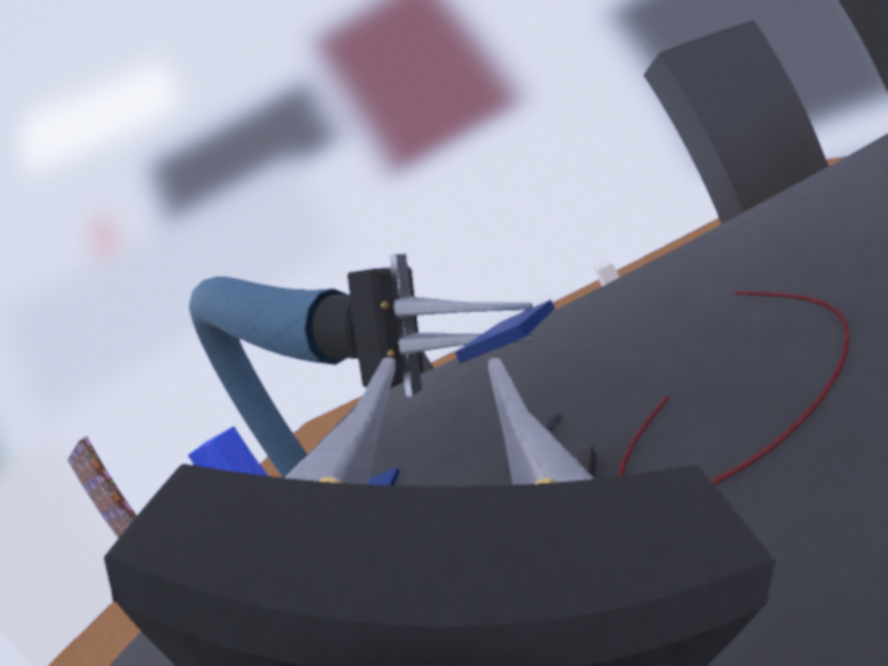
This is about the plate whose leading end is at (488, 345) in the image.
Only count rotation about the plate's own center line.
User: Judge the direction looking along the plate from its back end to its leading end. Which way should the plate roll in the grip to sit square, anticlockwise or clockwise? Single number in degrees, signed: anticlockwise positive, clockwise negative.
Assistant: 20.8
